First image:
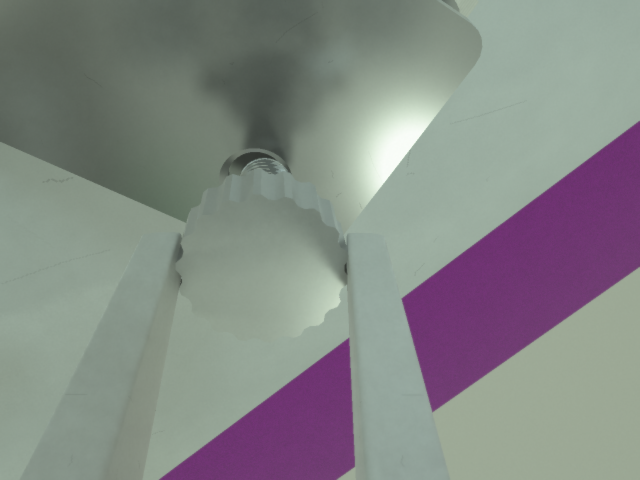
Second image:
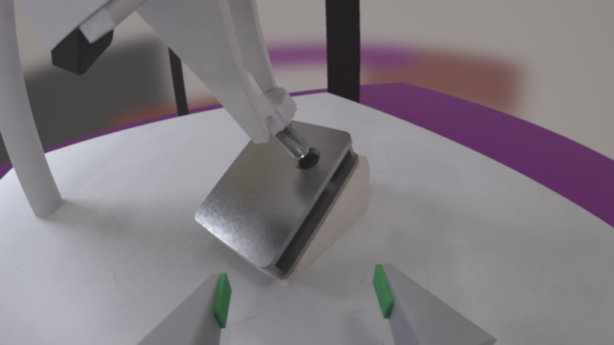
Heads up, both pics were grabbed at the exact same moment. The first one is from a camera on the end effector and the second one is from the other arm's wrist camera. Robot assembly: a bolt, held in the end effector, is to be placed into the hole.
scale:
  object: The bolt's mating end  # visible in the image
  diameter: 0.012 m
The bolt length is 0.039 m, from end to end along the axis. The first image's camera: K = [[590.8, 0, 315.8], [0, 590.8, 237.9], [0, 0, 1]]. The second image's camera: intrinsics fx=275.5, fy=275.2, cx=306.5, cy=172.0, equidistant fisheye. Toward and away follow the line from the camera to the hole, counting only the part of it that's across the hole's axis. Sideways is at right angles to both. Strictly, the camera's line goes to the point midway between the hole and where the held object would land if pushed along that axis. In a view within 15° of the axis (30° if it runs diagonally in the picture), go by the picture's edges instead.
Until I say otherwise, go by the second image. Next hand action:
Swing the bolt's tail end 7° right and 6° towards the camera, pivoting on its tip. Move the bolt 1.1 mm right and 3.2 mm towards the camera. Then slide it straight in.
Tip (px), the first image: (264, 181)
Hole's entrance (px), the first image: (255, 181)
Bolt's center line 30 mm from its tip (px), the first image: (264, 246)
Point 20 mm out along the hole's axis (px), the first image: (250, 231)
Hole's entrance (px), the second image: (306, 158)
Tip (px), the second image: (300, 151)
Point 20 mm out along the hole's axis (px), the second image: (294, 136)
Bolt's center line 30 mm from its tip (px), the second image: (272, 117)
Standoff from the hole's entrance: 4.3 mm
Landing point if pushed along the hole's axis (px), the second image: (303, 156)
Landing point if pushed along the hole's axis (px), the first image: (265, 171)
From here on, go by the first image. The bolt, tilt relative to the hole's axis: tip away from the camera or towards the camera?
Away
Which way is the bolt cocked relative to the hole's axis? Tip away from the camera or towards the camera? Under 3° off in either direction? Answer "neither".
Away
